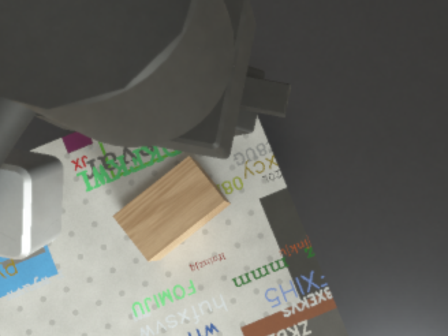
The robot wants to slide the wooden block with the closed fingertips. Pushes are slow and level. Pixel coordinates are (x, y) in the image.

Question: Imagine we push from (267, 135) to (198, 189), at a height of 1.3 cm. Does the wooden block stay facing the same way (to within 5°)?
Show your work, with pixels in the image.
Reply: In the image, it goes mostly left.
The center of mass is at (173, 209).
The push's line passes through the center of mass.
Pushing left, through the center of mass, slides it with almost no turn.
Answer: Yes
